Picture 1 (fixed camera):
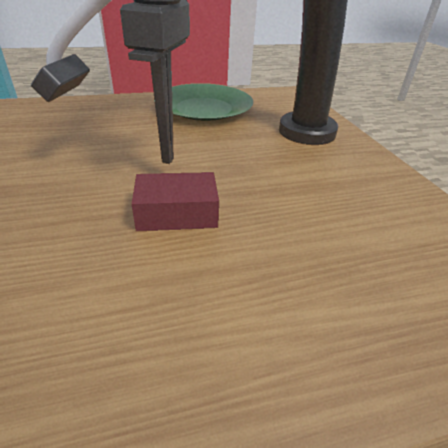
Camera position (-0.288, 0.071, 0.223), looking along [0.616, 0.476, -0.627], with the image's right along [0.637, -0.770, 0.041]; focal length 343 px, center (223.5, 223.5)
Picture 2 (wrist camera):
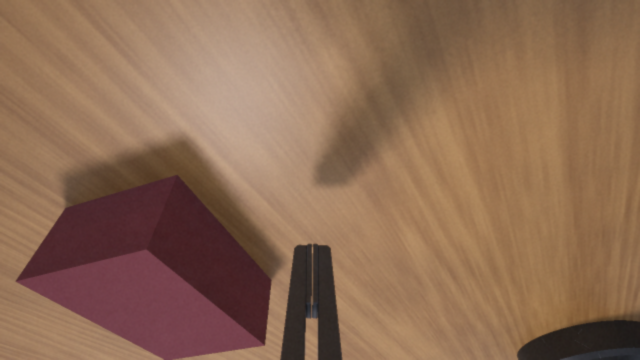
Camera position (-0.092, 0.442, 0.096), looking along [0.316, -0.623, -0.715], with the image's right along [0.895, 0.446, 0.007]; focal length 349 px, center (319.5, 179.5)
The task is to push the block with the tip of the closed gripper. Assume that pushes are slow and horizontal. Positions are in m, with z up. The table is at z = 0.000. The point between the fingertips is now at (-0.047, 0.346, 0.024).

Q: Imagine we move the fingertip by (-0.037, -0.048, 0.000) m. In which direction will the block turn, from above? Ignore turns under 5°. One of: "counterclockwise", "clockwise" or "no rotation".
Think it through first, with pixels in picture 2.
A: The push goes from (312, 251) to (181, 289).
In picture 2, it goes mostly left.
The center of mass is at (170, 280). Projected to the push's height, it's at (165, 296).
The push's line passes through the center of mass.
Pushing left, through the center of mass, slides it with almost no turn.
Answer: no rotation
